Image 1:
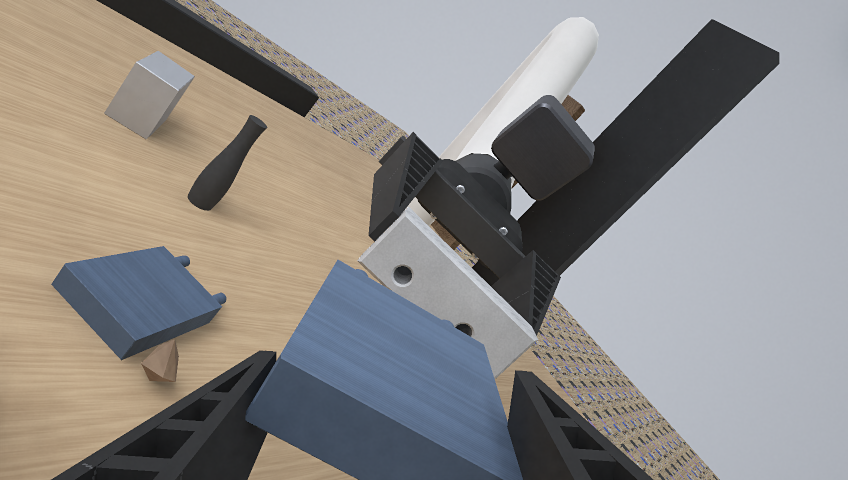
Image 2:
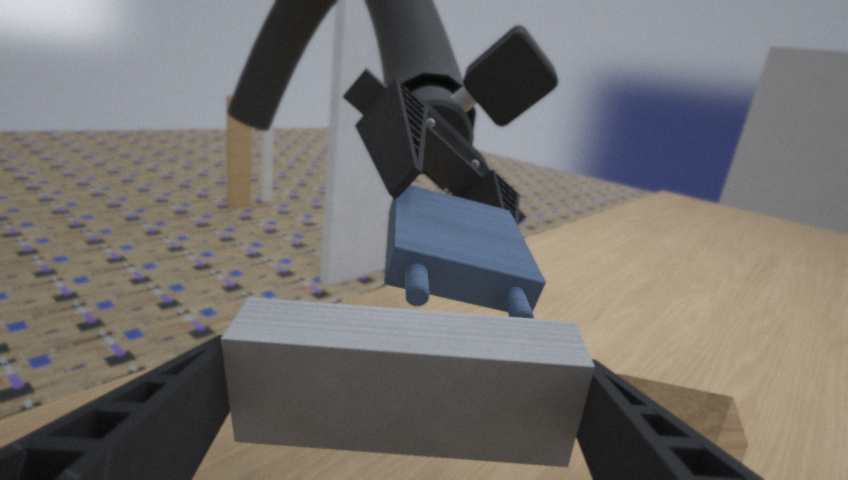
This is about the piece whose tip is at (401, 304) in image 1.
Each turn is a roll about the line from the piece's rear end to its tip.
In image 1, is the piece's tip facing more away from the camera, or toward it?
Away

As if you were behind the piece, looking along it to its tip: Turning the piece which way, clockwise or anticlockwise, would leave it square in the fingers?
Anticlockwise

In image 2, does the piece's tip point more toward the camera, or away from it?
Toward
